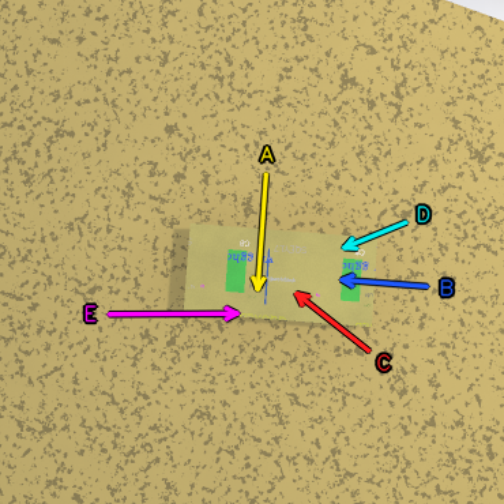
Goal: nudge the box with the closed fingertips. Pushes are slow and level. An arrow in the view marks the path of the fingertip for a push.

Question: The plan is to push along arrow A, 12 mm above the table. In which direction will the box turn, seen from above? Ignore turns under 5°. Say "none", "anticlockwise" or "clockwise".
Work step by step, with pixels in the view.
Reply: The push goes from [266, 174] to [257, 288].
In the view, it goes mostly down.
The center of mass is at [277, 276].
The push's line passes left of the center of mass.
Pushing down, left of the center of mass, turns it counterclockwise.
Answer: anticlockwise
